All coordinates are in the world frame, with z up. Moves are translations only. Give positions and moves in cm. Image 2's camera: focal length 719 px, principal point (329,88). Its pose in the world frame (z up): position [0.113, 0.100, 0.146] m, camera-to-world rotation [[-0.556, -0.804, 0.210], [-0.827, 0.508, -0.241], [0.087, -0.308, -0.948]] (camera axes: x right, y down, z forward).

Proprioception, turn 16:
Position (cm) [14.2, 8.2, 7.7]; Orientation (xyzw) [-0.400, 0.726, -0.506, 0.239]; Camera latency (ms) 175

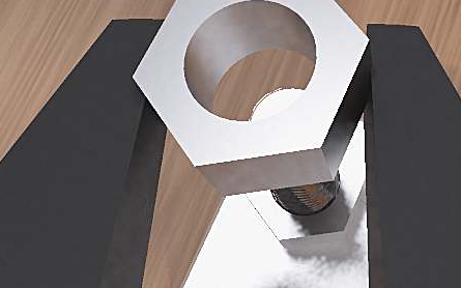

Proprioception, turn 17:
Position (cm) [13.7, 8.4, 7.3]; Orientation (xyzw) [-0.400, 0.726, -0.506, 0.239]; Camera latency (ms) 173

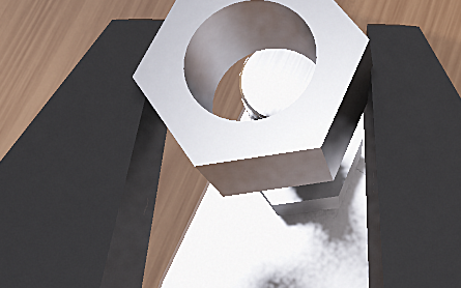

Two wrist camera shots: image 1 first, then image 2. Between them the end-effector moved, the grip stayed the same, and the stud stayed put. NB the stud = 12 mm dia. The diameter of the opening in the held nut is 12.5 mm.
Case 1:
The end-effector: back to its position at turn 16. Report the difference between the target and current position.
[0.5, -0.2, 0.4]
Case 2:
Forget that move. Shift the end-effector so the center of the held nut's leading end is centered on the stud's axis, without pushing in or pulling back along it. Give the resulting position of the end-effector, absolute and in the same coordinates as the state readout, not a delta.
[14.5, 7.9, 7.3]
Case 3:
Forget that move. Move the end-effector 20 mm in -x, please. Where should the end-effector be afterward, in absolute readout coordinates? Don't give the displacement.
[11.7, 8.4, 7.3]
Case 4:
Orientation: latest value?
[-0.400, 0.726, -0.506, 0.239]
